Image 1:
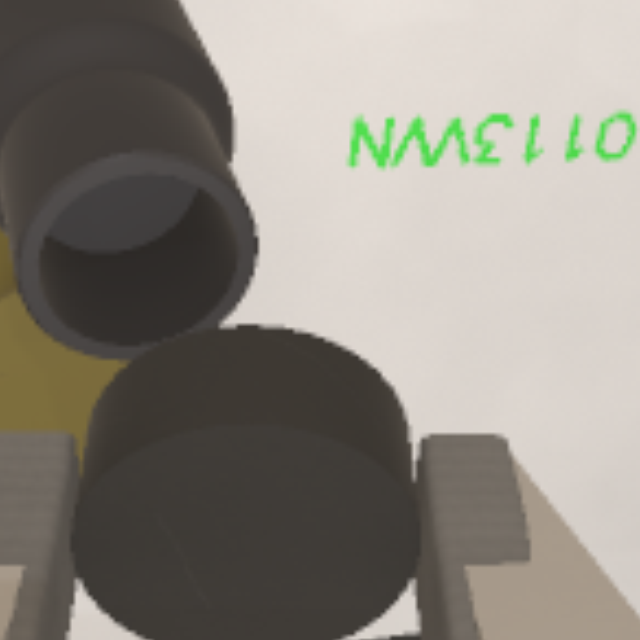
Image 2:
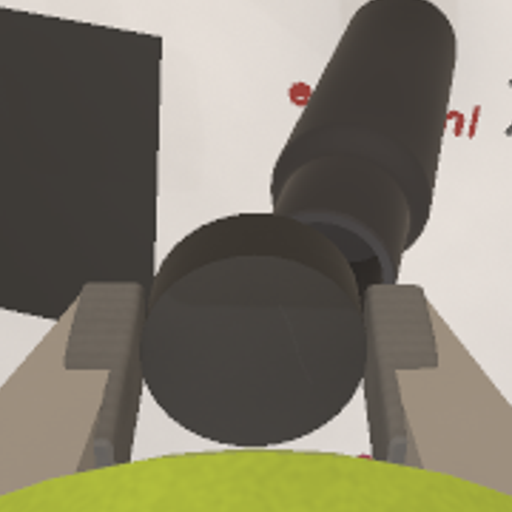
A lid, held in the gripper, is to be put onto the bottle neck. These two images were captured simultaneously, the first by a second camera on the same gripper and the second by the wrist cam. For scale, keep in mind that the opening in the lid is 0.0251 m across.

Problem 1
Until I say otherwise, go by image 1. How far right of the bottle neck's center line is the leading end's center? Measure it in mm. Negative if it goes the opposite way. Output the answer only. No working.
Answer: 3.9
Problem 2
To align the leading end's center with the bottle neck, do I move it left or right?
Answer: left
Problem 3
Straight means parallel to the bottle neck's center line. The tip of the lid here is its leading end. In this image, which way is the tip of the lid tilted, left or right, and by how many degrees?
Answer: Right, 15 degrees
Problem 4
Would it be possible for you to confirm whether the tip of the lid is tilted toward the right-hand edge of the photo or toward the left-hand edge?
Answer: It is tilted toward the right-hand edge.
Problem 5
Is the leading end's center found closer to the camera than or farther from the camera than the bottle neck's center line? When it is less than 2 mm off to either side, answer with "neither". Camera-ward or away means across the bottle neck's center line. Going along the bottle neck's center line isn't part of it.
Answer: farther
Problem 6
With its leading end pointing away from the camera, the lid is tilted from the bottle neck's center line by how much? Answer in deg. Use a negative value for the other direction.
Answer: -2
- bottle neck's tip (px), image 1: [140, 262]
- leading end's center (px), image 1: [249, 446]
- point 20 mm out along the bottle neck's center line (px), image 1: [179, 382]
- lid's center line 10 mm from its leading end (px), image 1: [248, 531]
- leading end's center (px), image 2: [255, 305]
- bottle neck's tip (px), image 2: [323, 274]
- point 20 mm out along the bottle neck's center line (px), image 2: [297, 351]
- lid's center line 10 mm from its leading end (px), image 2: [254, 346]
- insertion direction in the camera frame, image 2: [0.17, -0.45, 0.87]
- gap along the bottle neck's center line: 20.7 mm
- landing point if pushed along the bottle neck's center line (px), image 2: [288, 228]
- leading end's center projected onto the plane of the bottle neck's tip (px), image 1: [202, 320]
